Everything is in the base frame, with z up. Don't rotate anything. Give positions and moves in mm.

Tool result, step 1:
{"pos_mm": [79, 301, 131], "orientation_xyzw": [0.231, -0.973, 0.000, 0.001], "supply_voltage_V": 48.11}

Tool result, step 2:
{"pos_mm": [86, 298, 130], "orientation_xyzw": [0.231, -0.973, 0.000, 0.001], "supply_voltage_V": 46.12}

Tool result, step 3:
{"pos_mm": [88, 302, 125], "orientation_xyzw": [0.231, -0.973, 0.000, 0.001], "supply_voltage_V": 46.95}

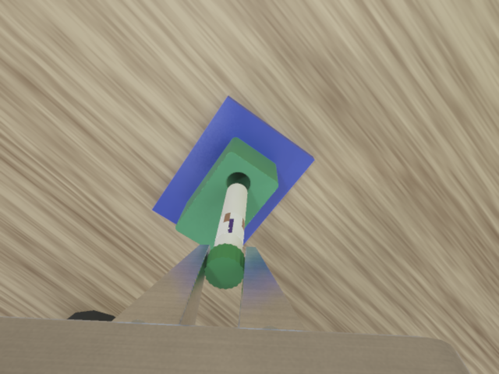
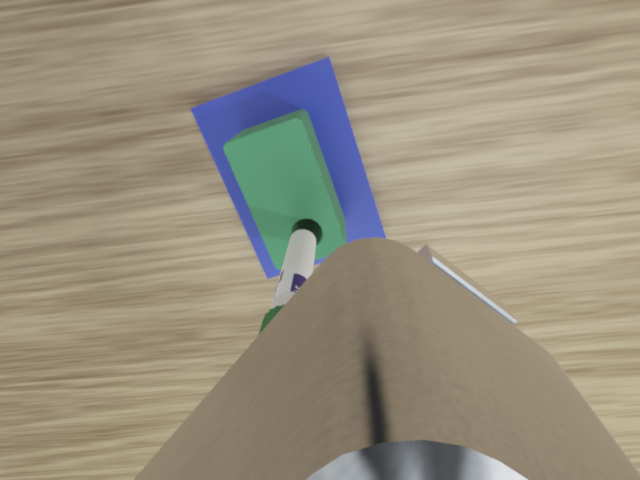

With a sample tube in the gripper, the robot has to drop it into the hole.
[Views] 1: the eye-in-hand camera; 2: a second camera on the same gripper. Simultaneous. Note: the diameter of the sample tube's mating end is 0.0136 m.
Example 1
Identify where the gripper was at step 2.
[86, 298, 130]
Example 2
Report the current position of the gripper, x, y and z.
[88, 302, 125]
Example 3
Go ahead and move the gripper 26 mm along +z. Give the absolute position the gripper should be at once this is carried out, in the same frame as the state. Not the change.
[88, 302, 151]
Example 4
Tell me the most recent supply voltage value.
46.95 V
